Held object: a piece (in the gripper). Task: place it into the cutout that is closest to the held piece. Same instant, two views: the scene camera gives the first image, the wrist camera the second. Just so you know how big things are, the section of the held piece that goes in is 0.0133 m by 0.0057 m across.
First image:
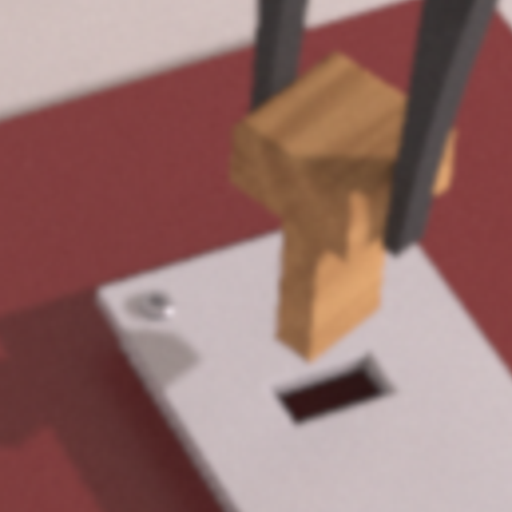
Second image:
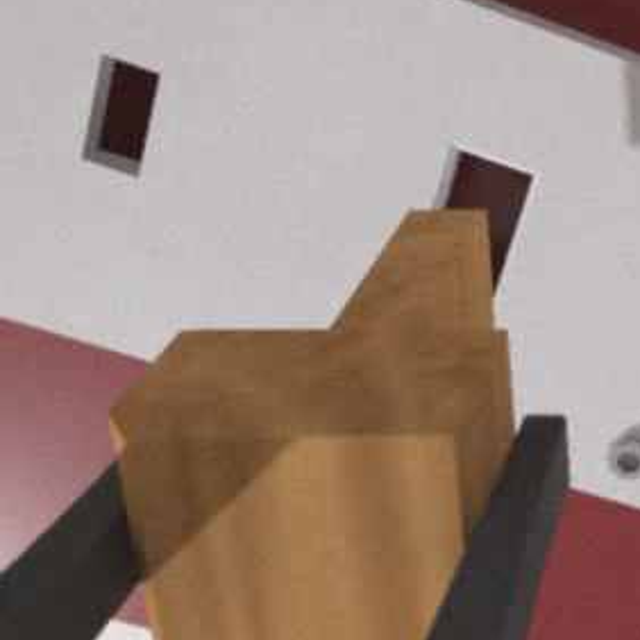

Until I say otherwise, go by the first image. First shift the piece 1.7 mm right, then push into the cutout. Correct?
No. Swing the piece's tail end 3 degrees right, pivoting on its tip. Roll it 19 degrees clockwise, as seen from its tail end. Then make that move, and push it straight in.
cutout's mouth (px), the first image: x=330, y=387
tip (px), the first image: x=327, y=323
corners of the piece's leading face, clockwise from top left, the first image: x=274, y=338, x=344, y=283, x=379, y=308, x=309, y=364
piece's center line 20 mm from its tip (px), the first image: x=336, y=214
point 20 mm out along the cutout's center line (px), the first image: x=348, y=284
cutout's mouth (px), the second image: x=472, y=234
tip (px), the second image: x=454, y=287
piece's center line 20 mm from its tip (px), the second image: x=386, y=417
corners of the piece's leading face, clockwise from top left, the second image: x=409, y=209, x=486, y=210, x=497, y=360, x=424, y=361
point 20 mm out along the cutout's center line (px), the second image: x=400, y=345
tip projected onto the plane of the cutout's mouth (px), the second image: x=491, y=228
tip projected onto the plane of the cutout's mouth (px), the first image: x=317, y=382
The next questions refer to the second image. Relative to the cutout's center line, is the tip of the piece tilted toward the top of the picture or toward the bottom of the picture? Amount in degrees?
1 degree down
